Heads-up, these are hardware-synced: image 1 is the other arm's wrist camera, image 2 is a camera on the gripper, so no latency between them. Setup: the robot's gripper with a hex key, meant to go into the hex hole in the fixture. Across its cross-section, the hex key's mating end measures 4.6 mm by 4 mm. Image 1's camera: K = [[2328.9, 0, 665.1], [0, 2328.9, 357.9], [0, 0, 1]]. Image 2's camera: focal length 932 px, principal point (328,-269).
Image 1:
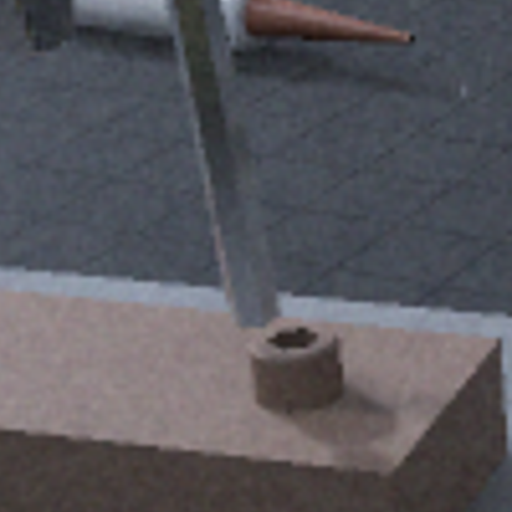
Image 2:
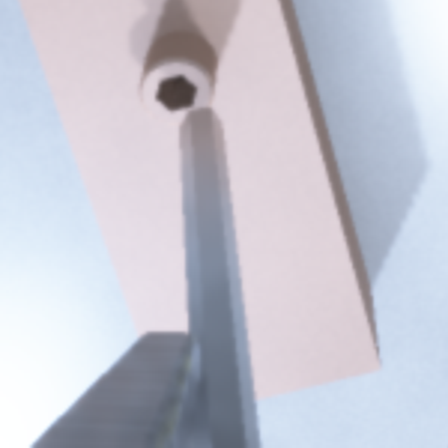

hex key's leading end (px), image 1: (256,318)
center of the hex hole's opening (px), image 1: (293,338)
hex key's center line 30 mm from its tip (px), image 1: (196,12)
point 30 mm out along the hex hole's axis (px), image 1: (259,21)
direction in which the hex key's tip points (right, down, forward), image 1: [0.07, 0.84, 0.54]
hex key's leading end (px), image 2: (200,123)
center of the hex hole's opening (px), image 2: (176,93)
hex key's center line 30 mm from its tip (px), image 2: (220,367)
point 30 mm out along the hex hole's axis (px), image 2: (135,331)
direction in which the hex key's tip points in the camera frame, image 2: [-0.18, -0.21, 0.96]
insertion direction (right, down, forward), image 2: [-0.05, -0.24, 0.97]
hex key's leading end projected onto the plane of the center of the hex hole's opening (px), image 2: (202,106)
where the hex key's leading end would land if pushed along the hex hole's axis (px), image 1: (259,347)
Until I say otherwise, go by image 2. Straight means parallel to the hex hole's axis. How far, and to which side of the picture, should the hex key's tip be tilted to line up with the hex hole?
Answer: 7° to the right
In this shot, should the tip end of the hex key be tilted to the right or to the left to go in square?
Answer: It should be tilted to the right.
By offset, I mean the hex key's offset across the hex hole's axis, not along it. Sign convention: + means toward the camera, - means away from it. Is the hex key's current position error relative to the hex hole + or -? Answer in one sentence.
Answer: The error is -.
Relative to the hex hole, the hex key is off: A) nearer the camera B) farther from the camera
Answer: B
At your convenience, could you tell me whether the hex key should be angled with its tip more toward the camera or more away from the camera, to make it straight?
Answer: Toward
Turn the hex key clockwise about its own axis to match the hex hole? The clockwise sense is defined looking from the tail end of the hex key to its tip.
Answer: no
